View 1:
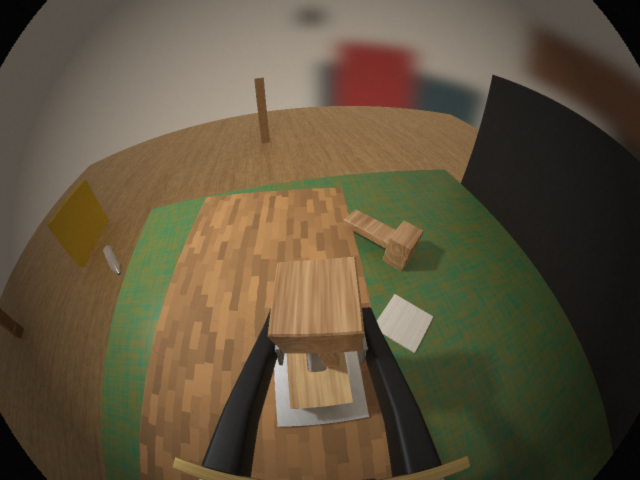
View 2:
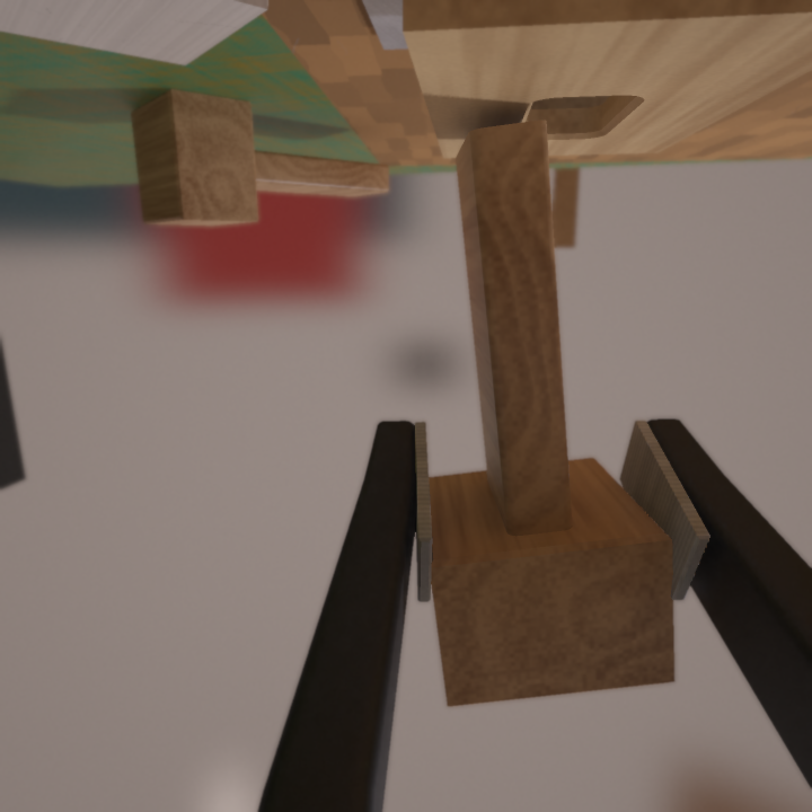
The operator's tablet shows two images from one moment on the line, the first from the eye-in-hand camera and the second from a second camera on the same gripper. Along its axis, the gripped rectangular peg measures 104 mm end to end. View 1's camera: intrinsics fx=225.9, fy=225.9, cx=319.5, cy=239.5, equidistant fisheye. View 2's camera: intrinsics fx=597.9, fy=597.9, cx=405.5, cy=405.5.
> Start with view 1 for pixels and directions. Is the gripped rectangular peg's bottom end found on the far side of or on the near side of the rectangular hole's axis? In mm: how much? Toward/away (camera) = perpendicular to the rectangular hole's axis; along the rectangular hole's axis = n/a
Far side, 2.7 mm
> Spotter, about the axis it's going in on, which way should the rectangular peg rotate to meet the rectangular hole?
Counterclockwise
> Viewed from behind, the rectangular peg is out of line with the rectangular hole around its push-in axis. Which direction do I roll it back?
Counterclockwise
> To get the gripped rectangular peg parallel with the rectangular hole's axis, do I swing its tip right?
No
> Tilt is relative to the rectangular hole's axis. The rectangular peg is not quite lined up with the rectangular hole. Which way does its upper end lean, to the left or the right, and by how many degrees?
To the left, 7°
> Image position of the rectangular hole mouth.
(316, 353)
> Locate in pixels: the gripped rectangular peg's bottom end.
(331, 350)
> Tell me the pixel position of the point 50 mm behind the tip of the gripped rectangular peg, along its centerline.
(325, 331)
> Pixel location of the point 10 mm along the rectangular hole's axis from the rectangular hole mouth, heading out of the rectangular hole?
(315, 350)
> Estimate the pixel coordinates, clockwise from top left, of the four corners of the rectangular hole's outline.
(305, 336), (322, 334), (327, 370), (308, 372)
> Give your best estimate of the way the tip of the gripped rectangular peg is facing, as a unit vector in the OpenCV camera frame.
[0.12, 0.68, 0.72]
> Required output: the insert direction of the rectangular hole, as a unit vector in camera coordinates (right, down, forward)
[0.00, 0.69, 0.72]
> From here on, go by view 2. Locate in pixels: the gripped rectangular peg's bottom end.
(495, 142)
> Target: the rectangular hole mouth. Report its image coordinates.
(571, 121)
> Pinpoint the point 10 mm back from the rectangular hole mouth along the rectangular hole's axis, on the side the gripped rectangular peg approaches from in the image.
(568, 180)
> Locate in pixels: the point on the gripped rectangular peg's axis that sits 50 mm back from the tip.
(517, 402)
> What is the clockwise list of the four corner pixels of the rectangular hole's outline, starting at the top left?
(536, 99), (643, 96), (597, 137), (519, 140)
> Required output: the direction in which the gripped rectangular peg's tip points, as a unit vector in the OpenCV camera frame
[-0.13, -0.96, -0.24]
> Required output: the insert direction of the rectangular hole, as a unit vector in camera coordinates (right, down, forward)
[-0.01, -0.97, -0.25]
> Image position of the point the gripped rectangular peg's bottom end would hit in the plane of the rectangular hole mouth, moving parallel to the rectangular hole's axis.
(495, 124)
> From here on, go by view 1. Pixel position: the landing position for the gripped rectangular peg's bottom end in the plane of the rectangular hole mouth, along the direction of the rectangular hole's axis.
(331, 351)
